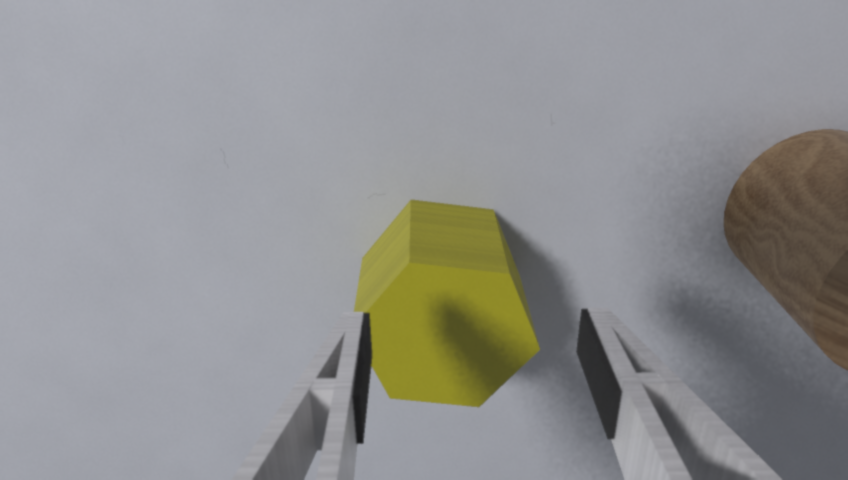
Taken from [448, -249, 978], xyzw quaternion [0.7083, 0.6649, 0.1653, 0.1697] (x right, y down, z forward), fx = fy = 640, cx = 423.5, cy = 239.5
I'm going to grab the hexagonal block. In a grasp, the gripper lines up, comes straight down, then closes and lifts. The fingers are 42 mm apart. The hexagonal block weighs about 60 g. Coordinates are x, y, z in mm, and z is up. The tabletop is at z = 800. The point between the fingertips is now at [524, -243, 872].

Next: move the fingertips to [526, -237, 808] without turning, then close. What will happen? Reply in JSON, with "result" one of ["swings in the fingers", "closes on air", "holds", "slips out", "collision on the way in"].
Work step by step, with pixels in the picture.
Open fingertips: [406, 208] and [549, 206]
Their height above the table: 8 mm
Way in: a finger hits the hexagonal block at [401, 278].
Answer: {"result": "collision on the way in"}

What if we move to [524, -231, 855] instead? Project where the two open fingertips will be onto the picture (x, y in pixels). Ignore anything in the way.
[427, 288] and [614, 284]

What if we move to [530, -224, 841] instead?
[455, 274] and [624, 271]
